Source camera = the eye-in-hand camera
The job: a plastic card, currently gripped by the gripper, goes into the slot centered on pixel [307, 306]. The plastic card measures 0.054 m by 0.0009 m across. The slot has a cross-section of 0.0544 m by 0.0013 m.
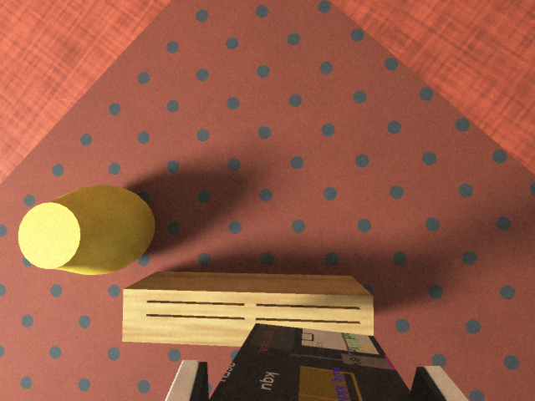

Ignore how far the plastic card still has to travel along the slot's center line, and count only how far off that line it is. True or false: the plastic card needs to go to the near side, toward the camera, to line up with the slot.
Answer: True
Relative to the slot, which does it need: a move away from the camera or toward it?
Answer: toward
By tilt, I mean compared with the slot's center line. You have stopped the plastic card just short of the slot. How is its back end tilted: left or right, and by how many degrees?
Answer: Left, 4.6°
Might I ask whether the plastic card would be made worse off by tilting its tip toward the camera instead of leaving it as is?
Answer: No
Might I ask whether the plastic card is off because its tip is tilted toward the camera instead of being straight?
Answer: No
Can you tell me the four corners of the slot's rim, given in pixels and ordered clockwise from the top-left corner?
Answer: [257, 303], [358, 306], [358, 309], [257, 306]
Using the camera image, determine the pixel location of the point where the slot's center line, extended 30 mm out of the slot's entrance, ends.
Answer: [316, 335]
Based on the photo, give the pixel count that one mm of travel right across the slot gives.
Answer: 1.9
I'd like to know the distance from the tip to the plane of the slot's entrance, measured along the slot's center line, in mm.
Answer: 14 mm
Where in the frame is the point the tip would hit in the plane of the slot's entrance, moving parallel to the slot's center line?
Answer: [308, 317]
